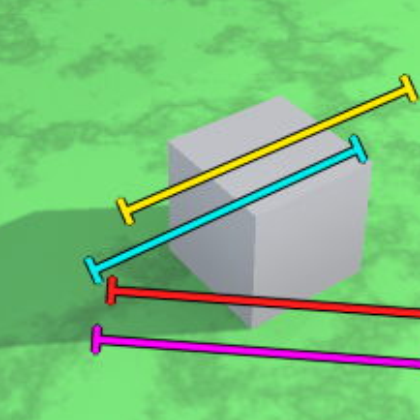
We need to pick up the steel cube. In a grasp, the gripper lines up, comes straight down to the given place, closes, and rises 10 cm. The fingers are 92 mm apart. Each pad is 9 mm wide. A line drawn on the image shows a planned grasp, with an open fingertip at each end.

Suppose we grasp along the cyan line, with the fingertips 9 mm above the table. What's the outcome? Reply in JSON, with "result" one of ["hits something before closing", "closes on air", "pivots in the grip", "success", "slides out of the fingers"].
{"result": "success"}
